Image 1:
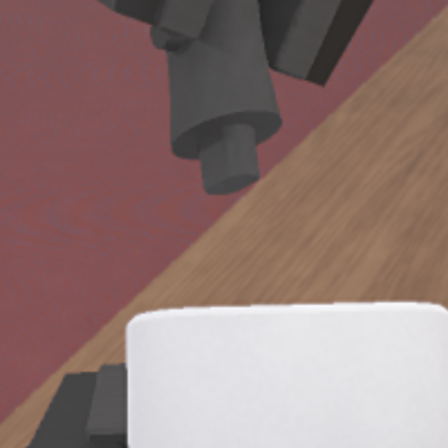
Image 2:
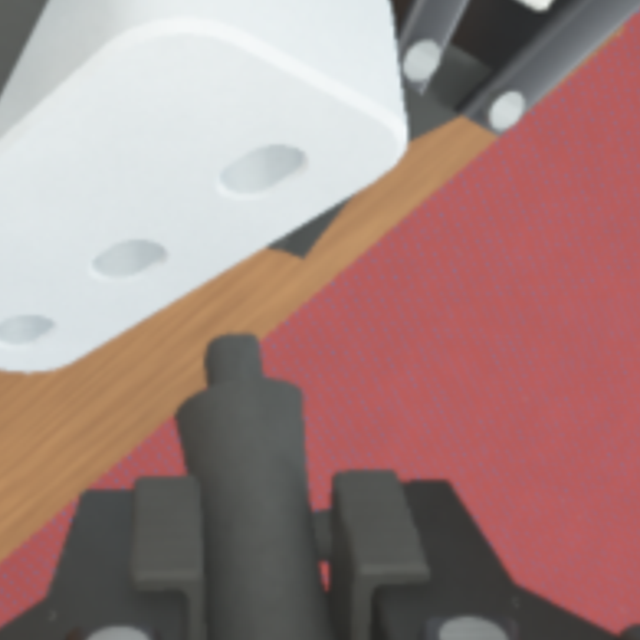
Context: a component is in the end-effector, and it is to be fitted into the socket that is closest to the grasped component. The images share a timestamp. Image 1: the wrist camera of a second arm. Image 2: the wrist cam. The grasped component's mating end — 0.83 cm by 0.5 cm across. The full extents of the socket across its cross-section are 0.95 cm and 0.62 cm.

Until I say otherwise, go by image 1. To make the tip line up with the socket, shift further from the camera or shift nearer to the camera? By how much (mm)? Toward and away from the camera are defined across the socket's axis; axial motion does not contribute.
nearer, 5.1 mm
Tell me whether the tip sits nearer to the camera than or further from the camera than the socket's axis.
further
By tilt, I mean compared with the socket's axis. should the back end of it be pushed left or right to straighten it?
right
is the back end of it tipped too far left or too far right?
left
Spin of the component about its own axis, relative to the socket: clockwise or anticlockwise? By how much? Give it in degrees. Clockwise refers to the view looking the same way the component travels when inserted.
anticlockwise, 34°
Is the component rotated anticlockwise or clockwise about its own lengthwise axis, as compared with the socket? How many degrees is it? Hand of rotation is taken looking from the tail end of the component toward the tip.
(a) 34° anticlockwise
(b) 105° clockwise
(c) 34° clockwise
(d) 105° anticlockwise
a
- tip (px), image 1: [231, 185]
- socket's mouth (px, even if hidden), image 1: [229, 322]
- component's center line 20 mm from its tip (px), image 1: [211, 30]
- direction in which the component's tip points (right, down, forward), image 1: [0.12, 0.99, -0.11]
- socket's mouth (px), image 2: [261, 173]
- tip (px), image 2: [230, 348]
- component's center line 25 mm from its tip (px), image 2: [264, 606]
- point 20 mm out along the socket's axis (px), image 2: [274, 355]
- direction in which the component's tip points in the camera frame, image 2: [-0.10, -0.94, 0.33]
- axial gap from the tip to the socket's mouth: 17.5 mm
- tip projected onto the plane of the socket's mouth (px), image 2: [221, 193]
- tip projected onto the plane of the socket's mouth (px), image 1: [235, 327]
